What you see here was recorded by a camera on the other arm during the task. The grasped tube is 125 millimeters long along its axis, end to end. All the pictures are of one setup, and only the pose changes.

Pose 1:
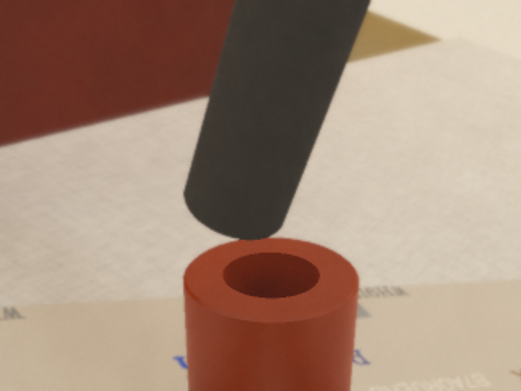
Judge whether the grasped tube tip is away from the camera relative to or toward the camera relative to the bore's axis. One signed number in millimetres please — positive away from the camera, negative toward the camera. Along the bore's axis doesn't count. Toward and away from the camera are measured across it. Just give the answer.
-6.6
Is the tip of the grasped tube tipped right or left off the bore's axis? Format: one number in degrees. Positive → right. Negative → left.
-16
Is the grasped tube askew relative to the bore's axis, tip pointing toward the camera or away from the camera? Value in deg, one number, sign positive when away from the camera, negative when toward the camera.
15
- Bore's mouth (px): [271, 274]
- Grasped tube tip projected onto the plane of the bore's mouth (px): [235, 299]

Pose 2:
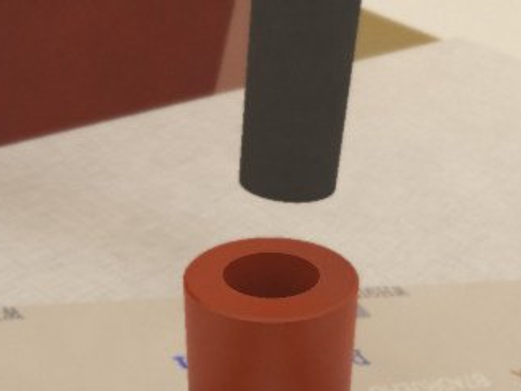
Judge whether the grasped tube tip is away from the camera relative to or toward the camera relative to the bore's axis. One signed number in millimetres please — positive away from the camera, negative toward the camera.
2.2
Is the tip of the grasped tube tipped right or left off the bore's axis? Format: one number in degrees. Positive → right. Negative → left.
-4
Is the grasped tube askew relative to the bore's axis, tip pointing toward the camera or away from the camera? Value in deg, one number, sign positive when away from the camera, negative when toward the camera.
0
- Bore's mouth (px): [271, 274]
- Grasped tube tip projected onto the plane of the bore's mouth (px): [284, 266]

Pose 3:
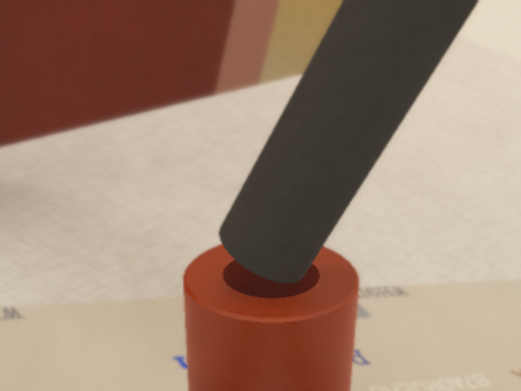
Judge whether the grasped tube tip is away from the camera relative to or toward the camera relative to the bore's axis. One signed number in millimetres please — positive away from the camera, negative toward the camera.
-1.7
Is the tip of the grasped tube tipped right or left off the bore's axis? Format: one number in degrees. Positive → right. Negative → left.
-27
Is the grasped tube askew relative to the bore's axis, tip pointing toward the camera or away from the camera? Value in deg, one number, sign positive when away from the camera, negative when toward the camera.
4
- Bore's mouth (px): [271, 274]
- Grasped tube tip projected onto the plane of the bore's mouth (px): [262, 280]

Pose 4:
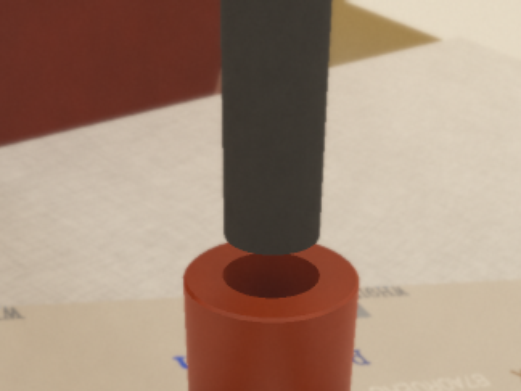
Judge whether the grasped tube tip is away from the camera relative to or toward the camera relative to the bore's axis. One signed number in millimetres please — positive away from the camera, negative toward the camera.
0.0
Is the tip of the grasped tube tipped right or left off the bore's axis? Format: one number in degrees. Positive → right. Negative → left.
0
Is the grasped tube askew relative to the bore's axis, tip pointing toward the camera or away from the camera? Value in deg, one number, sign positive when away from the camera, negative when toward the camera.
0
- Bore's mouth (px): [271, 274]
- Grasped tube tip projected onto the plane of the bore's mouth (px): [271, 274]
